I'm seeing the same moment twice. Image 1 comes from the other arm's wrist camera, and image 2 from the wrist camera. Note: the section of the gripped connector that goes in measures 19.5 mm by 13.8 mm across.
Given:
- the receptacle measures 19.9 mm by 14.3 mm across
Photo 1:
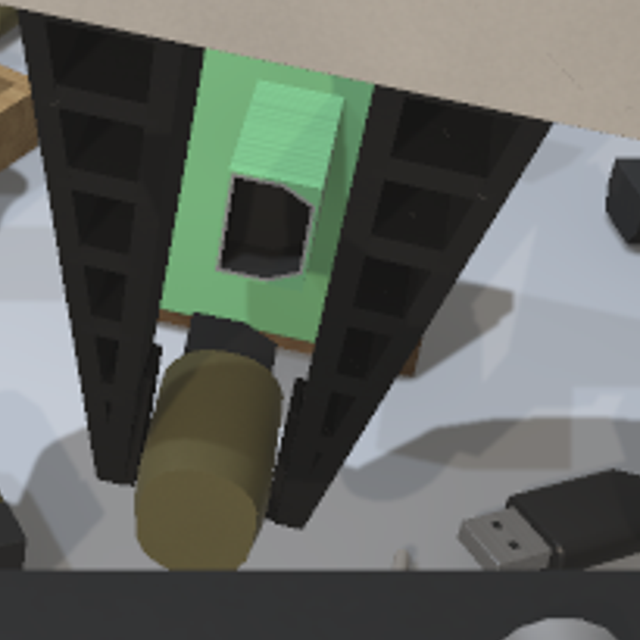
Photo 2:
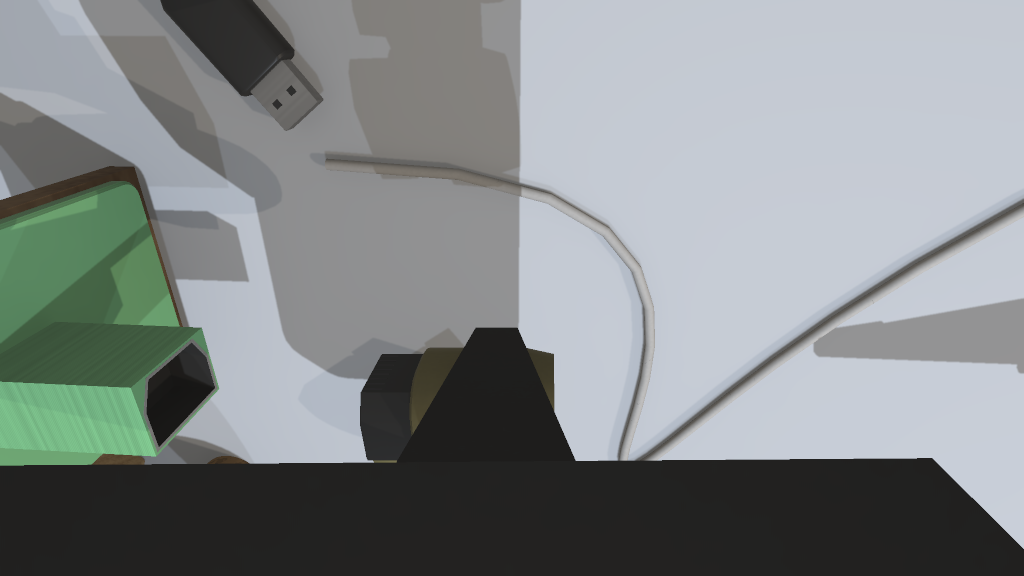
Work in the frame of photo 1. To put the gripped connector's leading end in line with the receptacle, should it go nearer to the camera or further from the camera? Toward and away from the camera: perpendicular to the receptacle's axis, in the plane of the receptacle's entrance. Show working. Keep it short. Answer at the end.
Photo 1: tip at x=227, y=368, receptacle at x=265, y=231
Photo 2: tip at x=376, y=400, receptacle at x=180, y=388
Let g be the gap along the axis, d the offset away from photo 1's camera, and s the offset to the right in photo 1
s ≈ -0.1 mm
In photo 1 it looks 22.5 mm out along the axis: 0.55 g + 0.84 d = 22.5
In photo 2 it looks 34.5 mm out along the axis: 0.83 g + 0.47 d - 0.31 s = 34.5
Solving: g = 41.9 mm, d = -0.6 mm
Final answer: Further
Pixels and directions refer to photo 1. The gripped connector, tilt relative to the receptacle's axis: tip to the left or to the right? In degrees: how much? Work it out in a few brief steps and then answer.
Tip at x=227, y=368
30 mm back along its center line: x=201, y=494
If it were straight, that would be at x=192, y=491
The difference has a component of 9.4 px to the right
At about 6.97 px/mm, that's 9.4 / 6.97 = 1.3 mm
Its rear end leans asin(1.3 / 30) = 2° that way, so its tip points to the left
Final answer: Left, 2 degrees
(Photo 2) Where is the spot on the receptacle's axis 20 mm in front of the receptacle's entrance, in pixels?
x=272, y=392
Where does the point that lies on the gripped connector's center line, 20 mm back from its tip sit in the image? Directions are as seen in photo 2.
x=472, y=401
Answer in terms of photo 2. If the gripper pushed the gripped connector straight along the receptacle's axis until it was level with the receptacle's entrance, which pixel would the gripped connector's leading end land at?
x=177, y=391
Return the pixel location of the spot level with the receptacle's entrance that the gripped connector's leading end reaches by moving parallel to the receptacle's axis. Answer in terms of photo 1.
x=266, y=227
